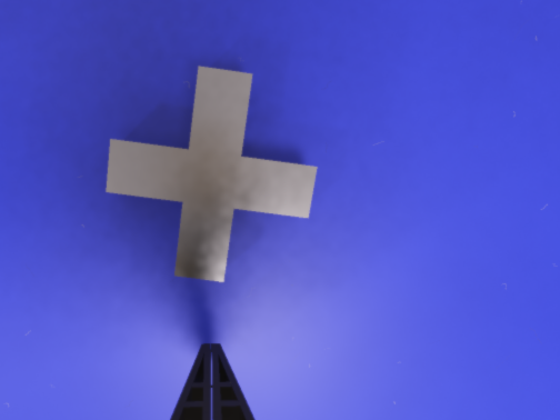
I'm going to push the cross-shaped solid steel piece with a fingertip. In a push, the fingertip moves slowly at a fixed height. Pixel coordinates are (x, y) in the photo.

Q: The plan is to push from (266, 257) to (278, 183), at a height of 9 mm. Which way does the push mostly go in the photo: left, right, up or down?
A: up

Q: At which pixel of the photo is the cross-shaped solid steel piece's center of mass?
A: (211, 178)

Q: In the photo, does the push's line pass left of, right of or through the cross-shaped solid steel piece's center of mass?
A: Right of it

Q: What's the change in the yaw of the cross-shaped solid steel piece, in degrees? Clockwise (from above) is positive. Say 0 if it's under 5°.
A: -25
